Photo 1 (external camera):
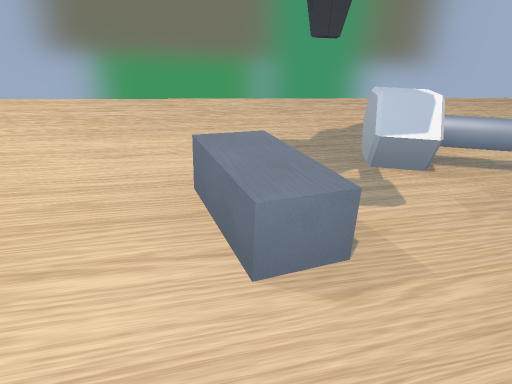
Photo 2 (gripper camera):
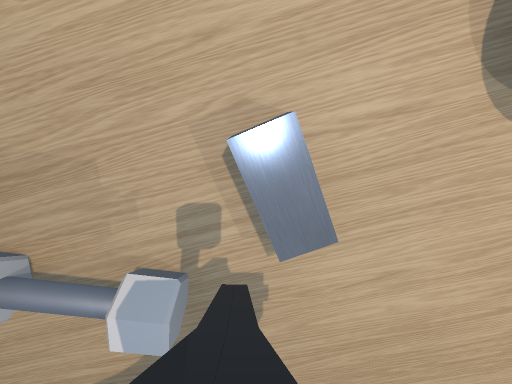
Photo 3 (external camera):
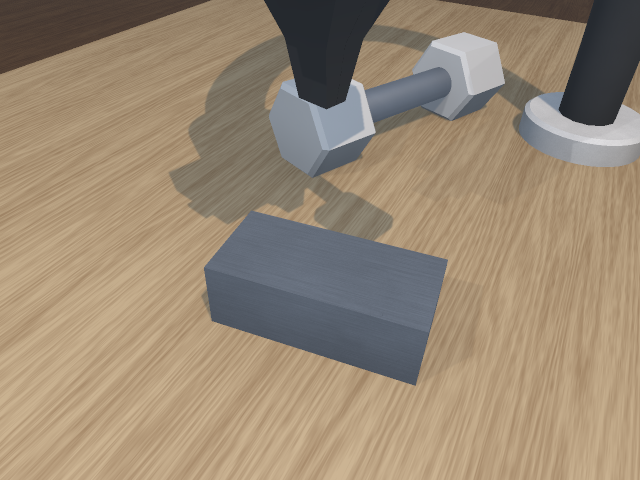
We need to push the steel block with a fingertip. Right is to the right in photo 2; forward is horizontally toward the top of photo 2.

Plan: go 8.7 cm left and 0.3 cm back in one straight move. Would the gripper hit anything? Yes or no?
No
